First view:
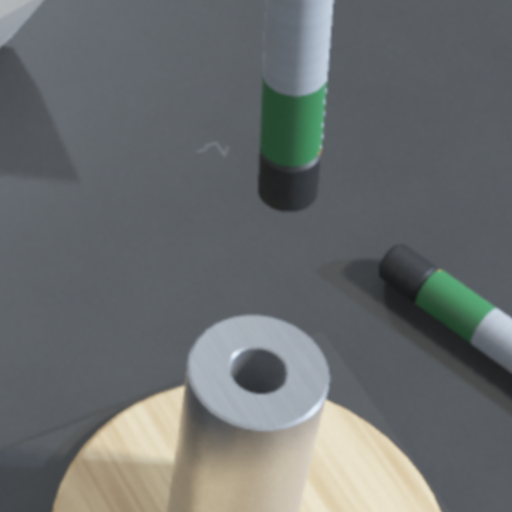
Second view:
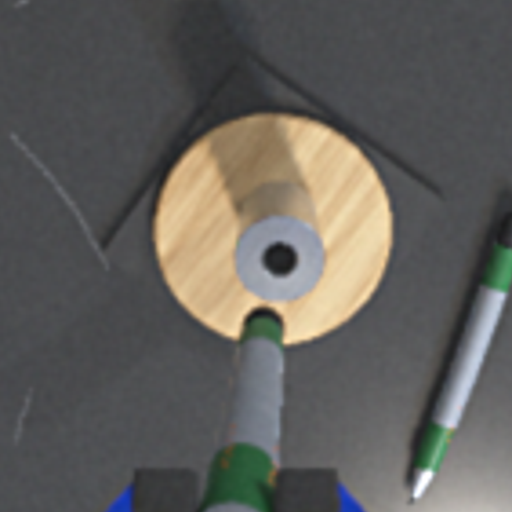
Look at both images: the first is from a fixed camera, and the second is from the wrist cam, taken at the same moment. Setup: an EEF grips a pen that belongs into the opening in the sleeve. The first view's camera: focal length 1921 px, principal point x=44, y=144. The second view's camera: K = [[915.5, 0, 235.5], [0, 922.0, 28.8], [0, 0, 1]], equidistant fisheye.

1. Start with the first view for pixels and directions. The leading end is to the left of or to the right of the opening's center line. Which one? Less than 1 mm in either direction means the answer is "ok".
ok
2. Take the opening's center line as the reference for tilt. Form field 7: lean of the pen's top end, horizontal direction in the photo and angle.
Left, 5°
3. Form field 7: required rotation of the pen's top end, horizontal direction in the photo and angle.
Right, 5°
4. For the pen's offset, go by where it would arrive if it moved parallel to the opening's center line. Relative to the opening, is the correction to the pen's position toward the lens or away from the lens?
Away from the lens
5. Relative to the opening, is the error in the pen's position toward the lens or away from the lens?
Toward the lens
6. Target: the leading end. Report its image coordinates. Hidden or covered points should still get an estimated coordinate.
x=287, y=195
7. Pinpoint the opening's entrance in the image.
x=258, y=369
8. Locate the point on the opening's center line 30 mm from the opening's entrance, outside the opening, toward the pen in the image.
x=283, y=238
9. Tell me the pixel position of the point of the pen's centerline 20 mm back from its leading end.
x=294, y=85
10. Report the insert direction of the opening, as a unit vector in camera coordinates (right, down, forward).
[-0.03, 0.68, 0.73]
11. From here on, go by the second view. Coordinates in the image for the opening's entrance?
x=279, y=259
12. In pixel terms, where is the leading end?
x=263, y=324
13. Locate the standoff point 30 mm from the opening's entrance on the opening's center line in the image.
x=280, y=301
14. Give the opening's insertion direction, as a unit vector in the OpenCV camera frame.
[0.04, -0.03, 1.00]
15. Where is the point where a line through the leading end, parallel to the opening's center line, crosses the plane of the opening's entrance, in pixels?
x=265, y=261
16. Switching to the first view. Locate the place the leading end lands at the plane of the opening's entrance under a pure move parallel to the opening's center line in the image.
x=251, y=386
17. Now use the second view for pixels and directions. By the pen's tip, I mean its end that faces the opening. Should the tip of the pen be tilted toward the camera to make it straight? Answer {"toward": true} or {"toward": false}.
{"toward": true}
